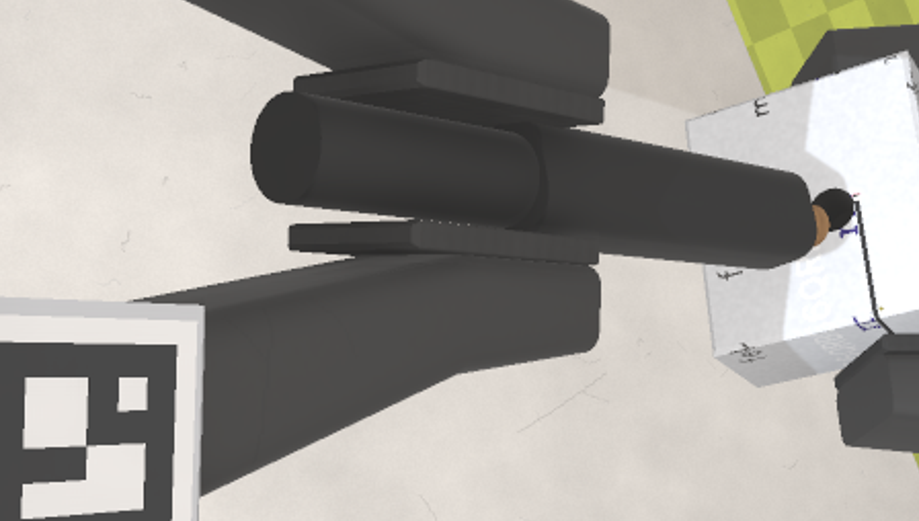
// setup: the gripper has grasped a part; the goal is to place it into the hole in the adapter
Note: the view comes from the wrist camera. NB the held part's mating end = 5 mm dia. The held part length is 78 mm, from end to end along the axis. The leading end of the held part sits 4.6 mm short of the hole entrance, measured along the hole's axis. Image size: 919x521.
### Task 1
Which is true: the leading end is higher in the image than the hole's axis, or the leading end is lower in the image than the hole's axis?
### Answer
lower

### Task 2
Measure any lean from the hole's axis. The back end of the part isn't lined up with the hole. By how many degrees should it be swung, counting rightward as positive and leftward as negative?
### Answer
+14°

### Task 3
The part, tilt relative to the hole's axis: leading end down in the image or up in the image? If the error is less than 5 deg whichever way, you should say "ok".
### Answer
up

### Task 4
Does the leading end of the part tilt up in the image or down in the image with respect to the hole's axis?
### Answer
up

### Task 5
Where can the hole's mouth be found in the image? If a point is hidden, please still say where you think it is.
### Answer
[831, 209]

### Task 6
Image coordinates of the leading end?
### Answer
[811, 226]

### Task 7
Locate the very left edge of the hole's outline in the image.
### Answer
[809, 214]

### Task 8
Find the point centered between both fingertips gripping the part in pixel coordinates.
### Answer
[537, 186]

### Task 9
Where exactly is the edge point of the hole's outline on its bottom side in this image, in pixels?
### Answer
[833, 231]

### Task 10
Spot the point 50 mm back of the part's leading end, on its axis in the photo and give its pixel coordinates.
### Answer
[527, 184]

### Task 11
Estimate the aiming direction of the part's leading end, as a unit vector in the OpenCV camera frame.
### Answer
[0.67, 0.01, 0.74]

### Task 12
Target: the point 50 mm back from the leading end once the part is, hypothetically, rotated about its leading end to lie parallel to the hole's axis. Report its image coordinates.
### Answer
[631, 34]

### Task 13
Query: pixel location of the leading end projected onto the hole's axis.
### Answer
[820, 196]

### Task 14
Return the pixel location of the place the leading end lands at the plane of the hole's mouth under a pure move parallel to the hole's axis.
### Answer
[823, 239]

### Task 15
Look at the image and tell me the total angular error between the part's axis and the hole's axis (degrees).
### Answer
18 deg
